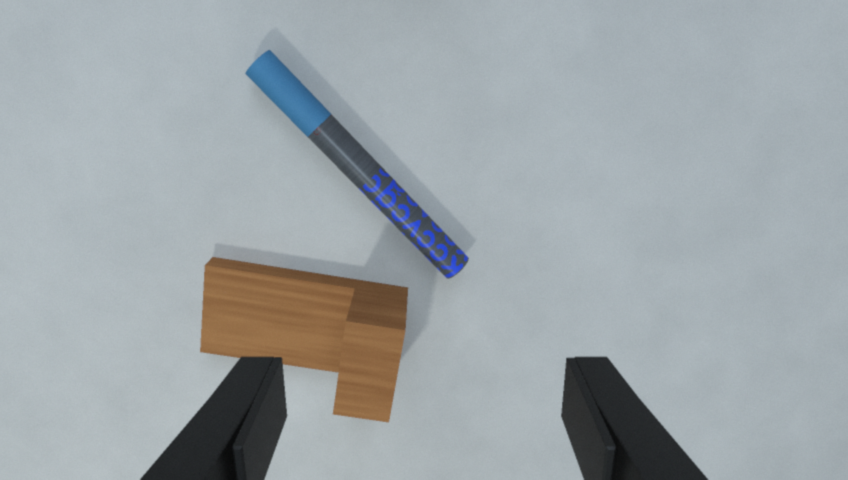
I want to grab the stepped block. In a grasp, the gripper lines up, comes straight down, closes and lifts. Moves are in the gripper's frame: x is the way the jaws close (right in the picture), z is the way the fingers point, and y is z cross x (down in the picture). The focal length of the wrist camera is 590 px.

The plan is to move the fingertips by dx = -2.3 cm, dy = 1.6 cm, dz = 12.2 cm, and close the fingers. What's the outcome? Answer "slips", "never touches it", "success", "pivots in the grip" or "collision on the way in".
never touches it

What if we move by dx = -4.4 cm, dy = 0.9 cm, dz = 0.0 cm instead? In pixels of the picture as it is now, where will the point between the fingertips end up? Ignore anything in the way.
(267, 414)

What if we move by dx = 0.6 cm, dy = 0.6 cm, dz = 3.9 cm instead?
(440, 338)

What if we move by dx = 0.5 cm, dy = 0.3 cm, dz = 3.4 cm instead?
(438, 336)

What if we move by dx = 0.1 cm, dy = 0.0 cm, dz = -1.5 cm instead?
(427, 421)

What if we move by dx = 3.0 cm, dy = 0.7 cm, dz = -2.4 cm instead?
(547, 469)

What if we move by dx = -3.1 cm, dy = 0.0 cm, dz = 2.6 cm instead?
(325, 340)

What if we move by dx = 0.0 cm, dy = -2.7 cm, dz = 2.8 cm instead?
(424, 257)

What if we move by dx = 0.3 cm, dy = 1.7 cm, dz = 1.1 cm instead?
(434, 413)
